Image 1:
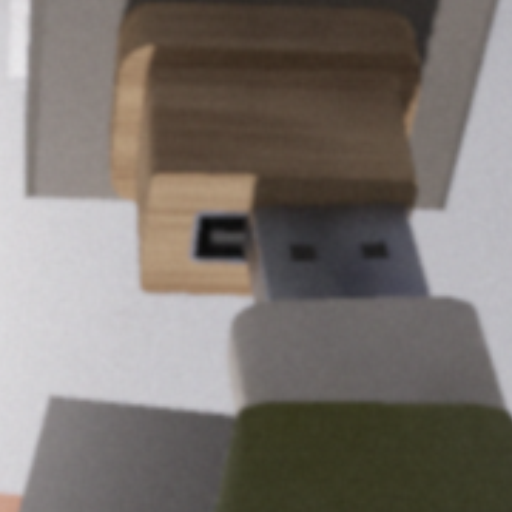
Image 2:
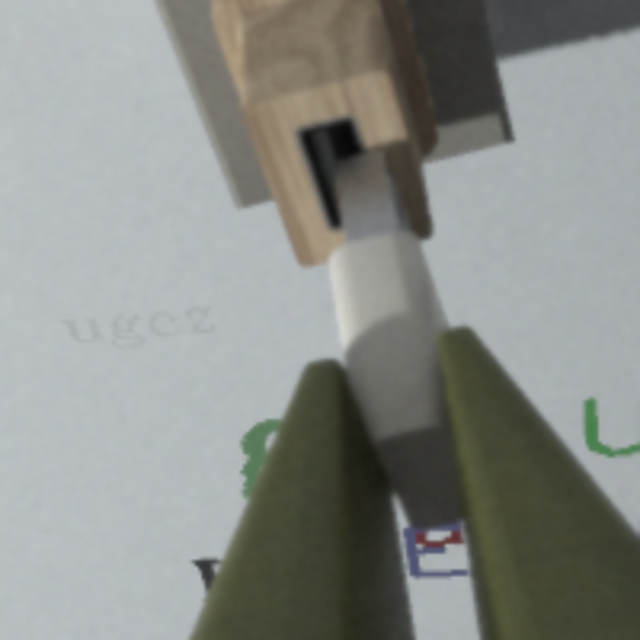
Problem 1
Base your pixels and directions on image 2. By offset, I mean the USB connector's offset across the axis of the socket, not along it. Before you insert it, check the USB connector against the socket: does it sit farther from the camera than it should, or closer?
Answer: Farther

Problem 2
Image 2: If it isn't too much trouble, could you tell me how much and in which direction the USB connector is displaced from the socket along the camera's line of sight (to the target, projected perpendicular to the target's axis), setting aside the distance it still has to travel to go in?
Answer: 3.1 mm away from the camera

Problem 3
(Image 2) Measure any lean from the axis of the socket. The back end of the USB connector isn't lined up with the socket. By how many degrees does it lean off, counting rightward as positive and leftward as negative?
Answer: +2°

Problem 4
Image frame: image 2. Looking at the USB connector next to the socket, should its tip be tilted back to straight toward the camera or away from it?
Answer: Its tip should be tilted back away from the camera.

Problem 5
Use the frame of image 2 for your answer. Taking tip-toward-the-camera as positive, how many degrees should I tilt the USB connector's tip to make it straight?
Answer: -3 degrees

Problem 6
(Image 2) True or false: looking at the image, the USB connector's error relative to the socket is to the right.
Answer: True

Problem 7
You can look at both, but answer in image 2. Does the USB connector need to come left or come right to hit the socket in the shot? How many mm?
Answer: Left, 2.5 mm

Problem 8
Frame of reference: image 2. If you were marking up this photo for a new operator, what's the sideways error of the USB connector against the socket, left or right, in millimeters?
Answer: Right, 2.5 mm
